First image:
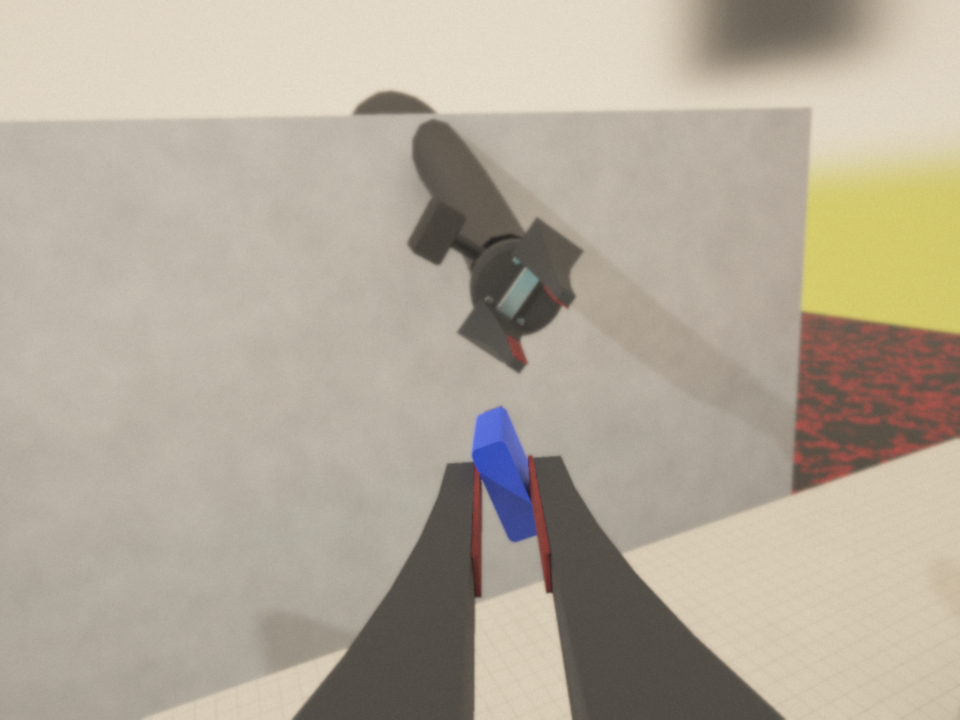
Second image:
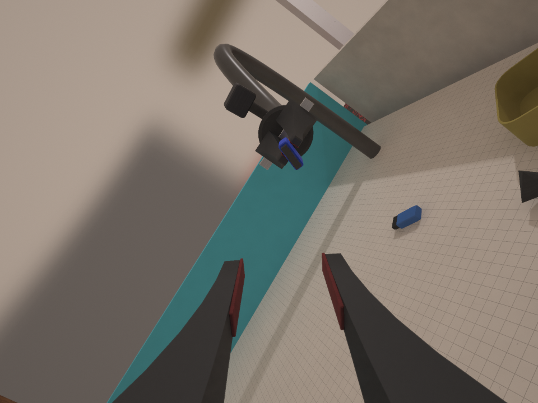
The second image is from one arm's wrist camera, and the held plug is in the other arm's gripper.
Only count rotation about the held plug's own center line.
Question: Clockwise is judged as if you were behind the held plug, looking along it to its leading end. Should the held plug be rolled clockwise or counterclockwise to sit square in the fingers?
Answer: clockwise
